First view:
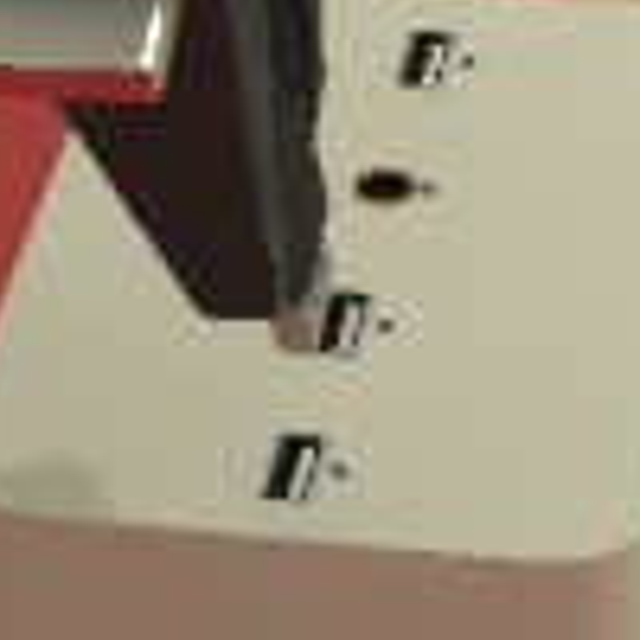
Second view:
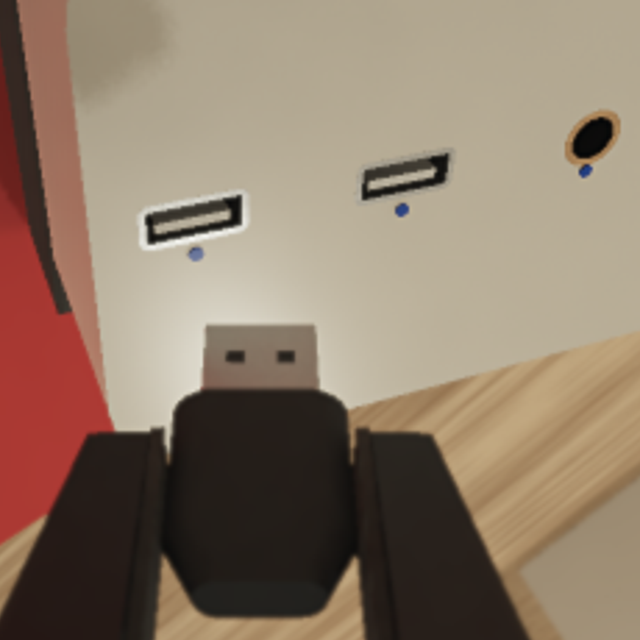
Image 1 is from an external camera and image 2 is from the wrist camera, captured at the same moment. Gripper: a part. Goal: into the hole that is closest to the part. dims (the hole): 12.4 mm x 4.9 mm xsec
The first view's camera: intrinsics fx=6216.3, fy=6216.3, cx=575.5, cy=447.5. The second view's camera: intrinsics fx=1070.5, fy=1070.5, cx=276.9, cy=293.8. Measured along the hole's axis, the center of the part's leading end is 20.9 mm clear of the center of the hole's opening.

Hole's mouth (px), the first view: (294, 467)
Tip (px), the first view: (305, 310)
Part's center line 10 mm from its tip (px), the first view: (290, 256)
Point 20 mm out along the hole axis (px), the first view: (288, 320)
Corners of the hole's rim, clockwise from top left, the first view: (283, 433), (325, 437), (305, 502), (262, 498)
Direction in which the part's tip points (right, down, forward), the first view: [0.12, 0.56, 0.82]
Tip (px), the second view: (260, 339)
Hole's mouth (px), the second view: (194, 219)
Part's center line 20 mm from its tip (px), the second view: (260, 472)
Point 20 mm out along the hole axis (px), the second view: (250, 323)
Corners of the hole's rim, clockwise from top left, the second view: (144, 213), (242, 193), (242, 225), (146, 245)
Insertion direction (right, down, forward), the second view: [-0.36, -0.61, 0.70]
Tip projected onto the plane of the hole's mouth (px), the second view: (201, 229)
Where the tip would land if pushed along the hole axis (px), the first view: (310, 464)
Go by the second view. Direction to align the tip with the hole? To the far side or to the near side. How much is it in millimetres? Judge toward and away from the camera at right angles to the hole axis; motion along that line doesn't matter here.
2 mm to the near side
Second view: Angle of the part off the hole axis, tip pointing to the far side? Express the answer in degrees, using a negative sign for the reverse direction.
11.4
